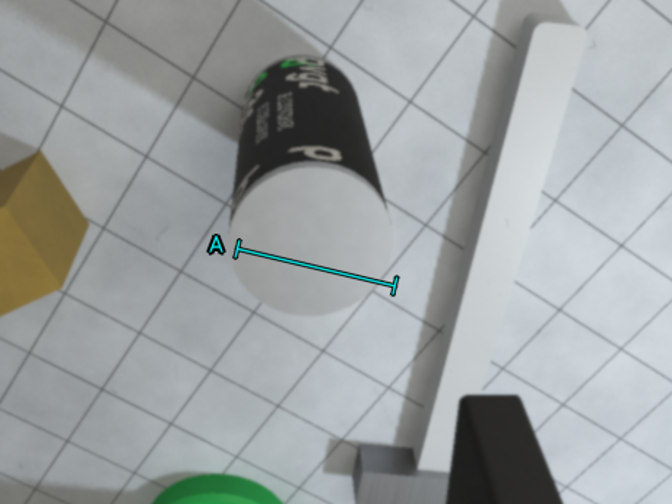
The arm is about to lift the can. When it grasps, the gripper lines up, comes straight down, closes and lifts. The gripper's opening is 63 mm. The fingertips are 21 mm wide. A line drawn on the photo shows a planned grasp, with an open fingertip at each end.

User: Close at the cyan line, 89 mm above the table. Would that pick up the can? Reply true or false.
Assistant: false
